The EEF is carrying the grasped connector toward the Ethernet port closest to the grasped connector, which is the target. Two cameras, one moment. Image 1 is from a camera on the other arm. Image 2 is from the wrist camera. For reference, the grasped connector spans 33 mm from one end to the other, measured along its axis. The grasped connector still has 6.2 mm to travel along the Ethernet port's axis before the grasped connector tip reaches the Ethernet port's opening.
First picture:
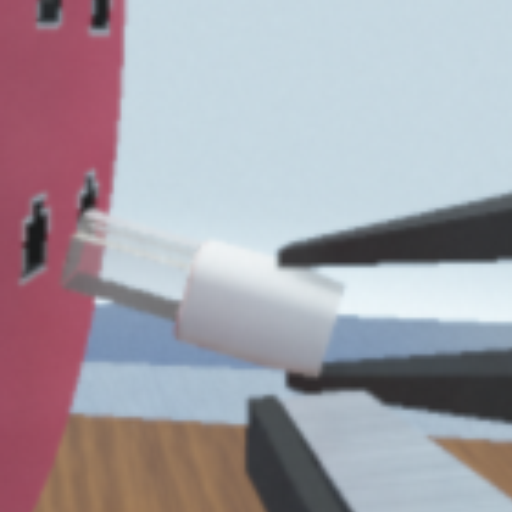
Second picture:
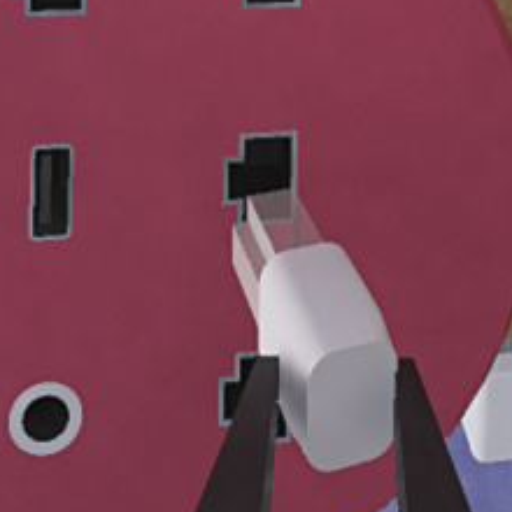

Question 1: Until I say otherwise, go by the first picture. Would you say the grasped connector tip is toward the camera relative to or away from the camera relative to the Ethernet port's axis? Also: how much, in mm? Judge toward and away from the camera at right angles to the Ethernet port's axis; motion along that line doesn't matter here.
4.2 mm toward

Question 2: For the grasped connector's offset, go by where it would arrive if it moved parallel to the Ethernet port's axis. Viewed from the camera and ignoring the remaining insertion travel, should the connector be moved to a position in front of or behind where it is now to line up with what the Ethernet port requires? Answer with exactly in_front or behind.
behind

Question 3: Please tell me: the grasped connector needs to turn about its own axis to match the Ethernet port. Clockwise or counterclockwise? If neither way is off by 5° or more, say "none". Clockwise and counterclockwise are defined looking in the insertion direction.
none

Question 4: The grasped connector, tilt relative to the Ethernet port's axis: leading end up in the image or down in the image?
up

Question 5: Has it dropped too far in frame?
Yes

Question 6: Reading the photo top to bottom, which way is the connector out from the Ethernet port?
Toward the bottom

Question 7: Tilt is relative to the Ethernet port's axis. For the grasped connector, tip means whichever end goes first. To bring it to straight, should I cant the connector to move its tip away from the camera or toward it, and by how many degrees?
Tip away from the camera, 2.4°

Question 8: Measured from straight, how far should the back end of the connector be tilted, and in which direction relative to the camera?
2.4°, toward the camera

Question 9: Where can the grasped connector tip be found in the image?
[74, 253]

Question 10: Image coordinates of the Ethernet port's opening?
[35, 244]

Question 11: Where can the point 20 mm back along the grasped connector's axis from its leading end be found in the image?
[229, 299]

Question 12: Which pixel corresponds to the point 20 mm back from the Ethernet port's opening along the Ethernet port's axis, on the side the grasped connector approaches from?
[189, 259]

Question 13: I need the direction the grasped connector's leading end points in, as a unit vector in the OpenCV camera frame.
[-0.93, -0.29, 0.25]

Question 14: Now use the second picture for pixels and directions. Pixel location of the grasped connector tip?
[270, 233]

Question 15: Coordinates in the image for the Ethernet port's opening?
[267, 178]

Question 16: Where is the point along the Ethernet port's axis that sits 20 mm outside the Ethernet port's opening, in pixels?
[280, 265]

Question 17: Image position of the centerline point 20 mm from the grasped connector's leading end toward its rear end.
[315, 327]

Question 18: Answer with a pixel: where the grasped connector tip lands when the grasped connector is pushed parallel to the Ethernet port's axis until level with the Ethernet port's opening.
[266, 208]

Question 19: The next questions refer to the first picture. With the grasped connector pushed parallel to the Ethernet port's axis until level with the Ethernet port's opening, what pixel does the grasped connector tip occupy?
[27, 249]
